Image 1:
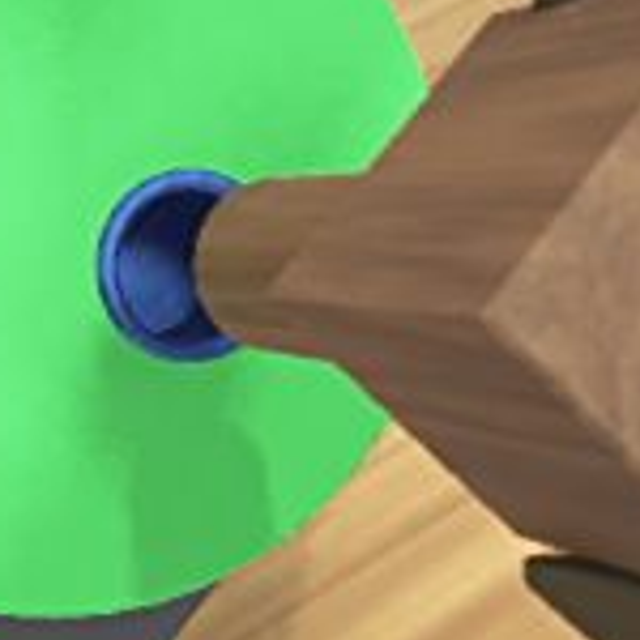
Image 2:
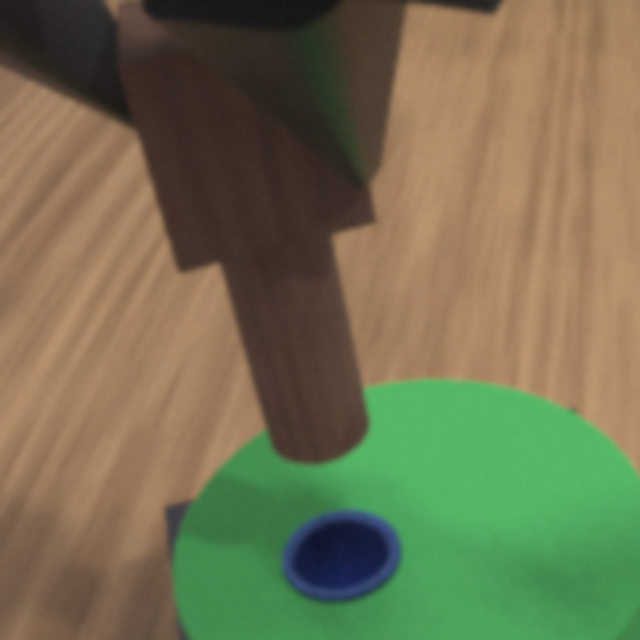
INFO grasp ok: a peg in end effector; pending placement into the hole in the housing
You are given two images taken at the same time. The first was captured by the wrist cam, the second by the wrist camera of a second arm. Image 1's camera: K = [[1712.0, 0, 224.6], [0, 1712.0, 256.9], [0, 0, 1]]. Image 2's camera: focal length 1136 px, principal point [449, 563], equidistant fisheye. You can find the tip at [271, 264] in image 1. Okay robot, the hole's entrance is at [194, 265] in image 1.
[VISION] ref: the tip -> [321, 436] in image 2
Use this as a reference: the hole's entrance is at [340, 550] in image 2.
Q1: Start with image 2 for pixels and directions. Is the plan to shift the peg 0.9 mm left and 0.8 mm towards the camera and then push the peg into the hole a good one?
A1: Yes. It's already straight, so go ahead.
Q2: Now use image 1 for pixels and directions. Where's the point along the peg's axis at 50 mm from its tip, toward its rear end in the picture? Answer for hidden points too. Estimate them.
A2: [539, 278]
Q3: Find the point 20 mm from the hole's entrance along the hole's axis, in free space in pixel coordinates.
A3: [257, 265]
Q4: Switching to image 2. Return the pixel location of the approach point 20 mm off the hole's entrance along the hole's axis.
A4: [322, 470]
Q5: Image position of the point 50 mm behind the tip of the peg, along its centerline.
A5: [257, 173]
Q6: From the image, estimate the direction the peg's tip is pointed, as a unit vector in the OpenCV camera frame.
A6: [0.11, 0.68, 0.73]
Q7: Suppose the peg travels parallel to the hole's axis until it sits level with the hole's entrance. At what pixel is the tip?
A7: [344, 546]
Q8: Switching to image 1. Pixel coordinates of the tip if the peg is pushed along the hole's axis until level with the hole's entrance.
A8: [184, 264]
